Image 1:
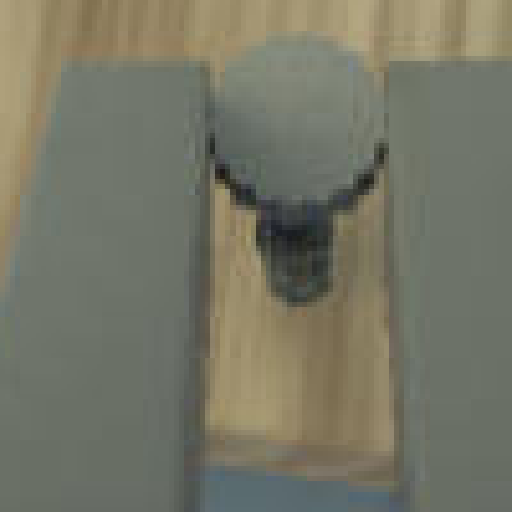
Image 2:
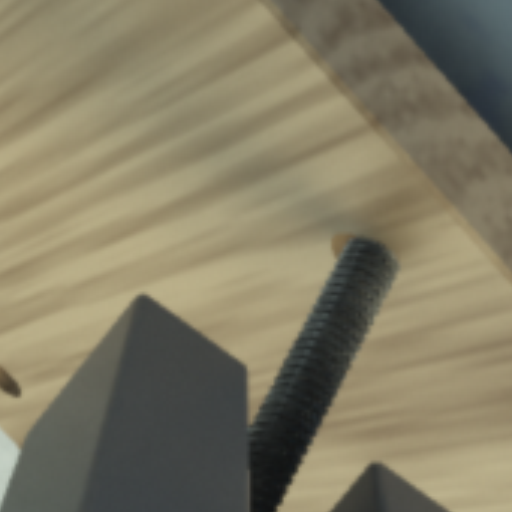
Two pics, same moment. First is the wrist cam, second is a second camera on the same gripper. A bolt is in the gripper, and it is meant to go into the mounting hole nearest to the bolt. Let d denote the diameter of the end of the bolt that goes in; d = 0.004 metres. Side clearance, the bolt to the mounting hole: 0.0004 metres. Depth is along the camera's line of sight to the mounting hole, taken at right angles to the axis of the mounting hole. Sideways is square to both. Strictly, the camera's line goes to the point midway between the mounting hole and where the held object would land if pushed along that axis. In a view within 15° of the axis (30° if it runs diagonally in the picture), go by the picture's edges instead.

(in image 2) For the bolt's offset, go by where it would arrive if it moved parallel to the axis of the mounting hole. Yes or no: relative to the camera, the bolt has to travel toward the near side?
No
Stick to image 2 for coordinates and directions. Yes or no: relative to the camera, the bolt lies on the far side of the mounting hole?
No
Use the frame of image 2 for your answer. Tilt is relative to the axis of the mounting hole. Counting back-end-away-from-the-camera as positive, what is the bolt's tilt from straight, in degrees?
2 degrees
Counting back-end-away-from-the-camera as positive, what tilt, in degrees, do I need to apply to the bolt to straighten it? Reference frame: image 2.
-2 degrees
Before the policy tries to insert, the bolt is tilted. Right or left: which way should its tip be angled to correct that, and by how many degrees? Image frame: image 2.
Right, 10 degrees
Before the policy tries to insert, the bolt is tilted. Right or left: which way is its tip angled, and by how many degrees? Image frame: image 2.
Left, 10 degrees
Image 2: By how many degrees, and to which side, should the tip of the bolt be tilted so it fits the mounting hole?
10° to the right
